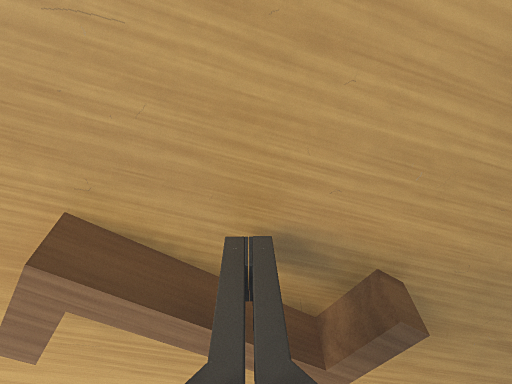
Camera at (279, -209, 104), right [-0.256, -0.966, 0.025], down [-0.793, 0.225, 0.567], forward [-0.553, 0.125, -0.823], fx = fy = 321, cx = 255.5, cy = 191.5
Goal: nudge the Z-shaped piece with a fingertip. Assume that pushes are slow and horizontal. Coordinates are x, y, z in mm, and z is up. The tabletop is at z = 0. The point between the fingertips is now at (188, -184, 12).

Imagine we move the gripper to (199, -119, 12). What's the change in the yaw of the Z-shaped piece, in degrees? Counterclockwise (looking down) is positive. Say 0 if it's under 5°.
13

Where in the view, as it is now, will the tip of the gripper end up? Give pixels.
(86, 268)

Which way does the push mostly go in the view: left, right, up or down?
left

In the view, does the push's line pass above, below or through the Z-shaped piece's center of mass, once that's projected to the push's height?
Above it
